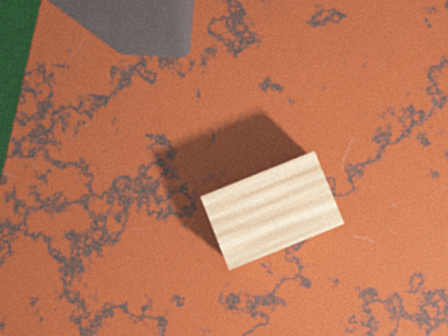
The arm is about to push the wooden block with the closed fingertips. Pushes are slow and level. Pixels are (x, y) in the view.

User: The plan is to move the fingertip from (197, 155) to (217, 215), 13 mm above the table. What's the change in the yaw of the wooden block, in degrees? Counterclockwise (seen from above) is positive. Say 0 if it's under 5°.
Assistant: 21

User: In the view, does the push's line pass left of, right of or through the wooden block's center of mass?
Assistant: Left of it

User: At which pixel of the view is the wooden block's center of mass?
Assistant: (272, 210)
